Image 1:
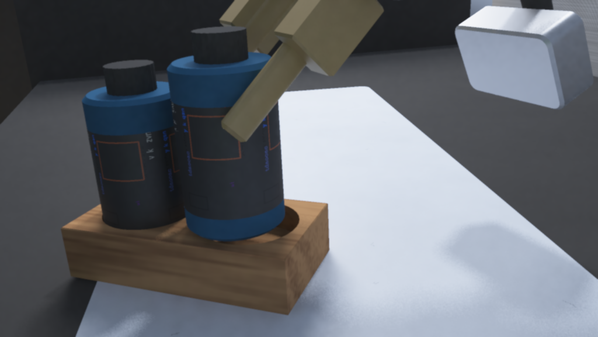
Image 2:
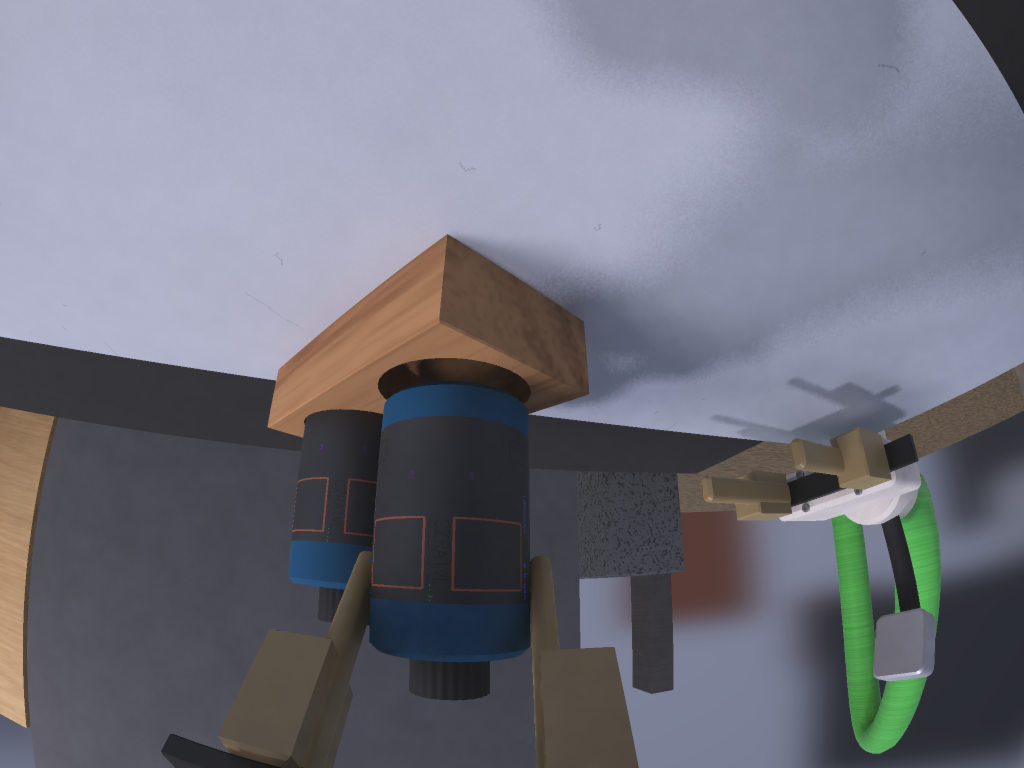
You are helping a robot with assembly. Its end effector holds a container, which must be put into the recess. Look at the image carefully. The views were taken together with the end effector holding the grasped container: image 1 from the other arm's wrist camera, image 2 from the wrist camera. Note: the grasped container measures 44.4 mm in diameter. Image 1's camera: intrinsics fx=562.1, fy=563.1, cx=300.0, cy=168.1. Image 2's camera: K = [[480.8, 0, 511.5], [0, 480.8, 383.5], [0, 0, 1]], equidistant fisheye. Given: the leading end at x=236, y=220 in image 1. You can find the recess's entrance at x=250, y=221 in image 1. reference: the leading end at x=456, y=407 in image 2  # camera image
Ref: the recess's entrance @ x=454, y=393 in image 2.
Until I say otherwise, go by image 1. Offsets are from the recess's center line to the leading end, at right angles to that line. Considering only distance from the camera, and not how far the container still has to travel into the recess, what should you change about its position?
Move it farther from the camera
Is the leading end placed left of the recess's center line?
Yes
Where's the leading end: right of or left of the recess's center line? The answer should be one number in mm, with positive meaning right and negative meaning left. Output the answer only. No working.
-6
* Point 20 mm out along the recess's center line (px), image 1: x=246, y=180
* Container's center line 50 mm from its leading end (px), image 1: x=226, y=113
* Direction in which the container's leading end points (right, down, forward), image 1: [0.04, 0.94, 0.35]
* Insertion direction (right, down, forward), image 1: [0.04, 0.94, 0.35]
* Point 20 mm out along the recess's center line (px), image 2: x=450, y=458
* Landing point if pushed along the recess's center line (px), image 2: x=456, y=401
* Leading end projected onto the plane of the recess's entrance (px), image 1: x=236, y=224
